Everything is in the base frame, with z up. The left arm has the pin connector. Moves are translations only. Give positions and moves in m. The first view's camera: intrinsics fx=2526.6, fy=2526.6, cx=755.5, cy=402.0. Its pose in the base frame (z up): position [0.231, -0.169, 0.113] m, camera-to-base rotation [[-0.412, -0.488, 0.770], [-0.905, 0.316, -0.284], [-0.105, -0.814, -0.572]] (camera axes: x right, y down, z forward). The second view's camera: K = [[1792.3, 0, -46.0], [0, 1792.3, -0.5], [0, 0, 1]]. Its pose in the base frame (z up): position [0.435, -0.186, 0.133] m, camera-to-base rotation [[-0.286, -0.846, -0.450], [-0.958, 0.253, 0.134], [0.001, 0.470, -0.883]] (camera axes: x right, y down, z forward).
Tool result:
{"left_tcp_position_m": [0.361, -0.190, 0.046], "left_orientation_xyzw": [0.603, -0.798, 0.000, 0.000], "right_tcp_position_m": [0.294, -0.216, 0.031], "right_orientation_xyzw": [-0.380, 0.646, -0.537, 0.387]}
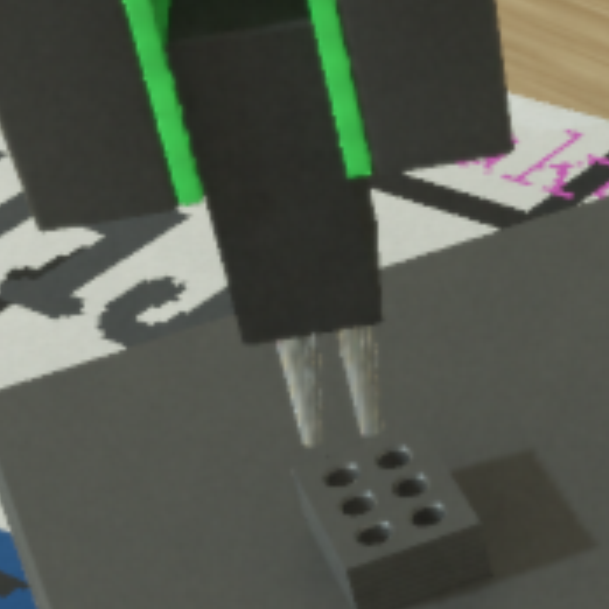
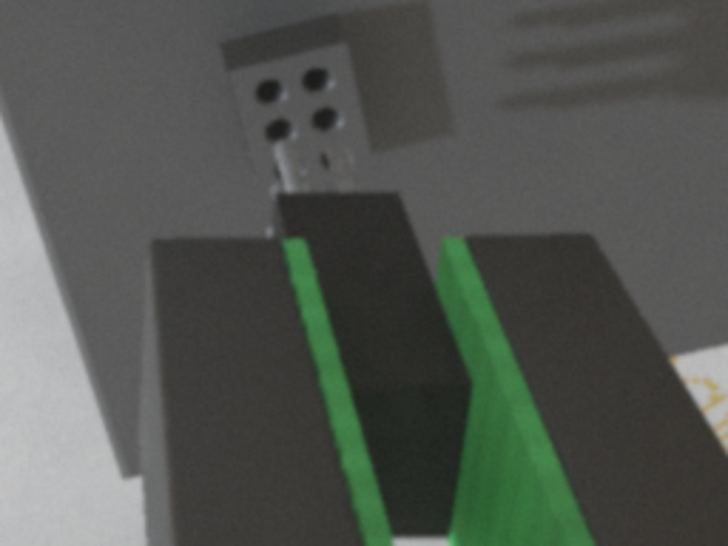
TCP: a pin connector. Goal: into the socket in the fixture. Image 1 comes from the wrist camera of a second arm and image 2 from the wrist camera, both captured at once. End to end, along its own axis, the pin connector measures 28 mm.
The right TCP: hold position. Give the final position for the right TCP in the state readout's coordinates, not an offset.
[0.294, -0.216, 0.031]
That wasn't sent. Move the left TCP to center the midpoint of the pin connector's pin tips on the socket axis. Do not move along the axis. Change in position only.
[0.000, -0.001, 0.000]
